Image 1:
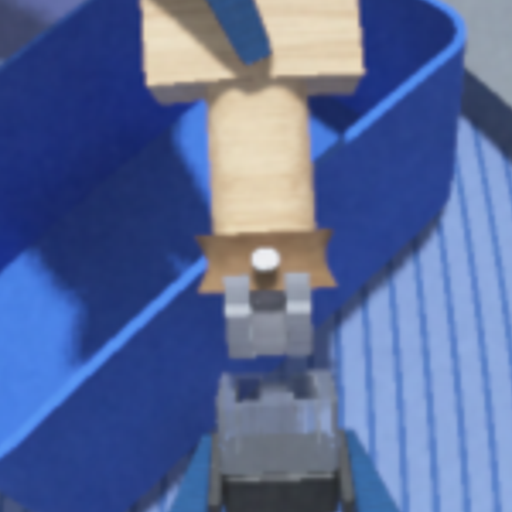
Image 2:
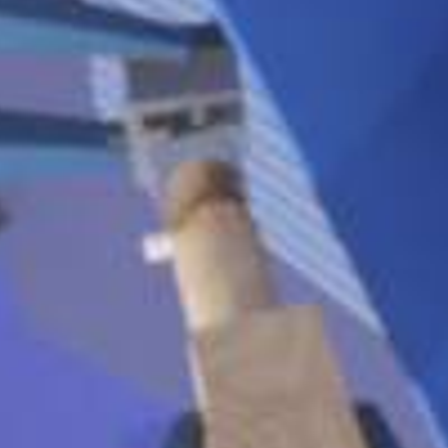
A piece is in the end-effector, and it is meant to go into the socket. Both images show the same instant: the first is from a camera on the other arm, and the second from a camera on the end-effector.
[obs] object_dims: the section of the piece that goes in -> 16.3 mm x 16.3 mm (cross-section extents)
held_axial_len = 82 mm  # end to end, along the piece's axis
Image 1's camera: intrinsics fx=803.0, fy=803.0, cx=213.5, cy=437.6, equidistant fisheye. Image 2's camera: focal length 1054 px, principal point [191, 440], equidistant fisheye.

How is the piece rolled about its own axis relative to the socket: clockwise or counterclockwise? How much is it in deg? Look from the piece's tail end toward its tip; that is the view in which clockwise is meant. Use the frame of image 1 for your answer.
0°
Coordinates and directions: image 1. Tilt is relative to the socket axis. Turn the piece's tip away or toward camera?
away
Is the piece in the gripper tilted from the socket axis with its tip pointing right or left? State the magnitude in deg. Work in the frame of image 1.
0°
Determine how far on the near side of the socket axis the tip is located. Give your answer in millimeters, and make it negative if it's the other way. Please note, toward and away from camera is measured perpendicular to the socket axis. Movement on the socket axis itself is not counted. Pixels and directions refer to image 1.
-0.3
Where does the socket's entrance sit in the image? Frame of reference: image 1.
[276, 387]
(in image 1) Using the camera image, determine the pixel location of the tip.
[270, 352]
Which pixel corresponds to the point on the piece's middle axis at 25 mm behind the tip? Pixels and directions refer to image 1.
[264, 229]
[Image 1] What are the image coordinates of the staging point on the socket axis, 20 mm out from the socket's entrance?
[271, 291]
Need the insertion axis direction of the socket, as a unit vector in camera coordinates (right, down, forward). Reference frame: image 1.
[0.07, 0.93, 0.35]
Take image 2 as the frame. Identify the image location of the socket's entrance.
[188, 141]
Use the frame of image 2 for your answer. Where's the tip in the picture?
[191, 163]
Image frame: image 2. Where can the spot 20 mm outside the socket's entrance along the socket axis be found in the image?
[194, 214]
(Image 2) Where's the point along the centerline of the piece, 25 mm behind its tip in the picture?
[219, 257]
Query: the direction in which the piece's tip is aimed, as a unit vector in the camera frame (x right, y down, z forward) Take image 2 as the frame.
[-0.20, -0.84, 0.50]
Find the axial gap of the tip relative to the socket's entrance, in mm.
7.3
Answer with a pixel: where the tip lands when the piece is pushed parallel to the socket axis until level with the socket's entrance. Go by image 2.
[189, 138]
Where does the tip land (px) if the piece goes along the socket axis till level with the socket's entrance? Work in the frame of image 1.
[272, 387]
